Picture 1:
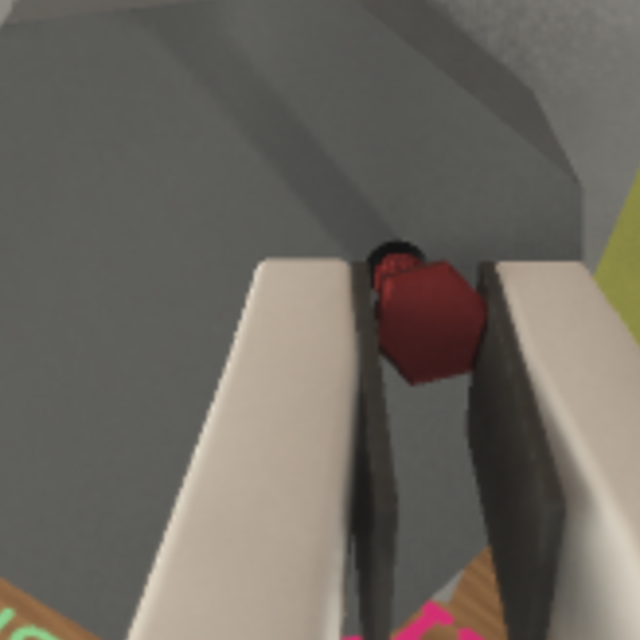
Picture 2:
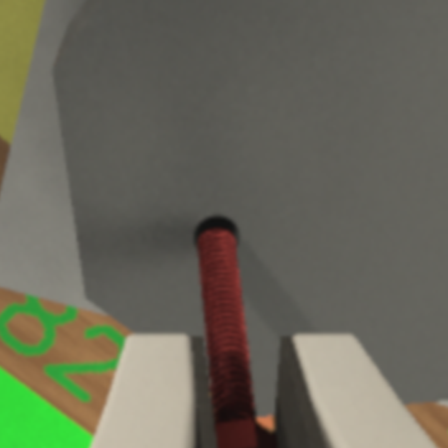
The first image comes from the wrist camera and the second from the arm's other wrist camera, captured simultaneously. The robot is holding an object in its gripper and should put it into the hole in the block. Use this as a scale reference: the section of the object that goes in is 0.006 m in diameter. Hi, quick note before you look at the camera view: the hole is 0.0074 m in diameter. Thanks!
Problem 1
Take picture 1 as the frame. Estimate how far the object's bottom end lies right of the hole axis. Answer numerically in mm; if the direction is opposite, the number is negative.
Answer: 0.2
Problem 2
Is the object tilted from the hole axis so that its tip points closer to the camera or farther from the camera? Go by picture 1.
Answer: Farther
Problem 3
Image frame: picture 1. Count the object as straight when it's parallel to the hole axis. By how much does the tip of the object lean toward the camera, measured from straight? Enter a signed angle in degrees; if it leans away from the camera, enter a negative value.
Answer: -20°
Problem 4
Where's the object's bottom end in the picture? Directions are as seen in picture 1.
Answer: (399, 278)
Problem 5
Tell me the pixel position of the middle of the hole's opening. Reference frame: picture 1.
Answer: (396, 270)
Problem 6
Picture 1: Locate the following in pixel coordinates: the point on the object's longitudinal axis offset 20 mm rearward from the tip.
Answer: (412, 297)
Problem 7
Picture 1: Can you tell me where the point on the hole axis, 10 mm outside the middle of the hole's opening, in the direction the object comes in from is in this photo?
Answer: (403, 310)
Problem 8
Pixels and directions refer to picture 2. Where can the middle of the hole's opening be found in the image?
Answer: (216, 237)
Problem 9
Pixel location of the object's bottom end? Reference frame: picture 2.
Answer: (215, 243)
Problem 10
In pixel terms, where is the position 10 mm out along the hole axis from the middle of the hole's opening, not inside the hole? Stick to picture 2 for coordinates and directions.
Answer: (221, 262)
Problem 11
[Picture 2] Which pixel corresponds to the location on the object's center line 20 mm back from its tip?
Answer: (226, 339)
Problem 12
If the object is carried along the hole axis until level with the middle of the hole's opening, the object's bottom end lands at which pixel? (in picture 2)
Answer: (215, 237)
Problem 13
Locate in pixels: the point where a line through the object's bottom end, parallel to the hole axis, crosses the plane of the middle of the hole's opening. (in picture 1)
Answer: (398, 269)
